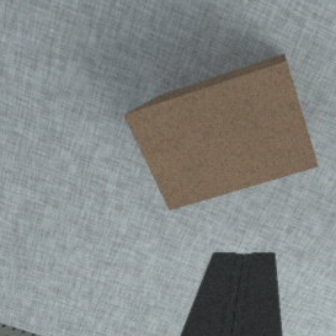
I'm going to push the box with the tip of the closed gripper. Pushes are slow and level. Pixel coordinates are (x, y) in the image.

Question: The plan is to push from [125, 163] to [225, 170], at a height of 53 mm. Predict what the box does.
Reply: It slides, and turns counterclockwise by about 20° (seen from above).
